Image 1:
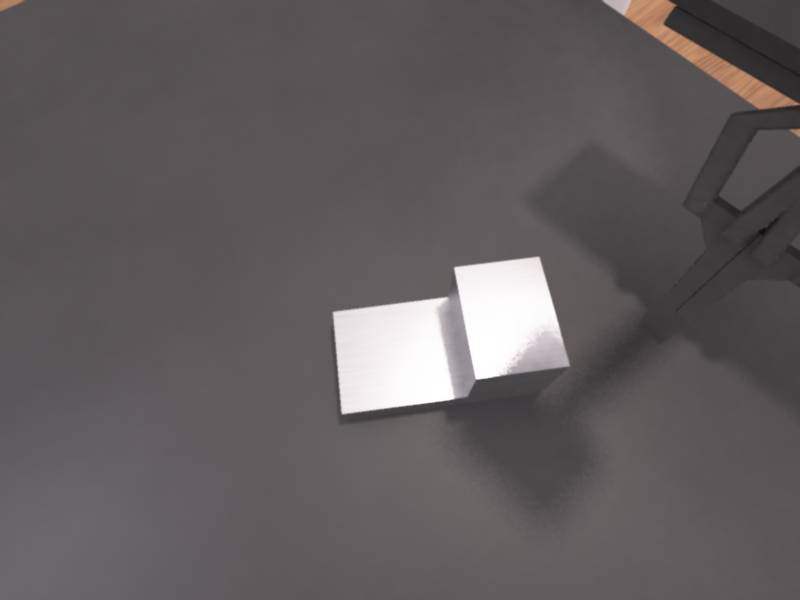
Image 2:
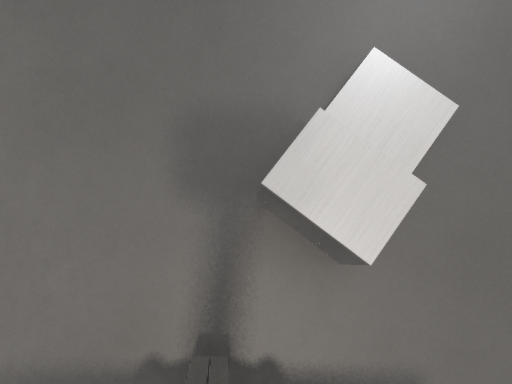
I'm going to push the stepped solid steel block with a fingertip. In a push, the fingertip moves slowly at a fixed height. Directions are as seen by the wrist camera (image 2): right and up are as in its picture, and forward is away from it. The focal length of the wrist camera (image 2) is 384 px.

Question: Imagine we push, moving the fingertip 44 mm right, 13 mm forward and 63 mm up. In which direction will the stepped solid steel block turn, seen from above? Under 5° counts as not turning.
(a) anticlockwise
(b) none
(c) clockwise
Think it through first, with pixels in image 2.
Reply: The push goes from (210, 370) to (336, 180).
In image 2, it goes mostly up.
The center of mass is at (347, 170).
The push's line passes through the center of mass.
Pushing up, through the center of mass, slides it with almost no turn.
Answer: b

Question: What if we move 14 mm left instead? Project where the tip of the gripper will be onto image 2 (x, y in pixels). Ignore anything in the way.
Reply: (168, 370)
